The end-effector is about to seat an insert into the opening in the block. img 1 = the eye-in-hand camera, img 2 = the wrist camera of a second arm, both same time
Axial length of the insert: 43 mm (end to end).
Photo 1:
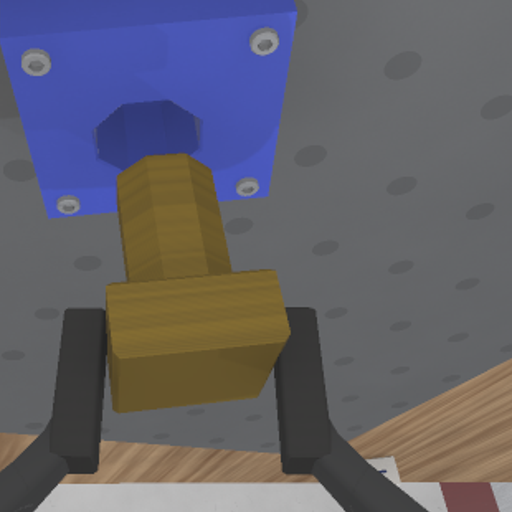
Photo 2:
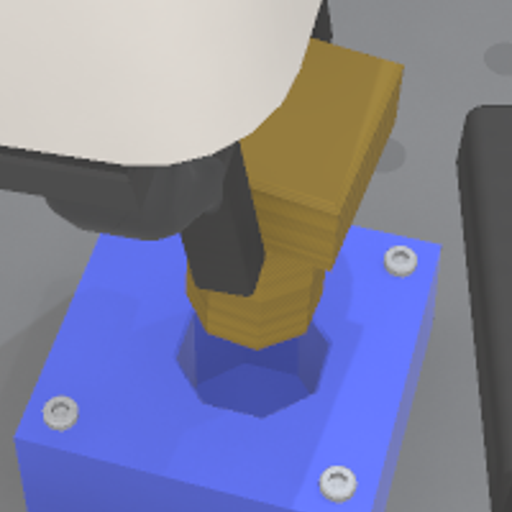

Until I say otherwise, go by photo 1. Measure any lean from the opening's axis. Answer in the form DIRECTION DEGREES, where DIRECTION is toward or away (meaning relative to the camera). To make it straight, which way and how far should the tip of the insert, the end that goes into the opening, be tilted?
away 3
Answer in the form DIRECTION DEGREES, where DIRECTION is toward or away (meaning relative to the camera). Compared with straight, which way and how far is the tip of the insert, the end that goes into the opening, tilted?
toward 3
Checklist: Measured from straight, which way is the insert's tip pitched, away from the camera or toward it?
The tip is pitched 3° toward the camera.
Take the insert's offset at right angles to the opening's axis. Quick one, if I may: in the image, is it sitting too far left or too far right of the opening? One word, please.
right
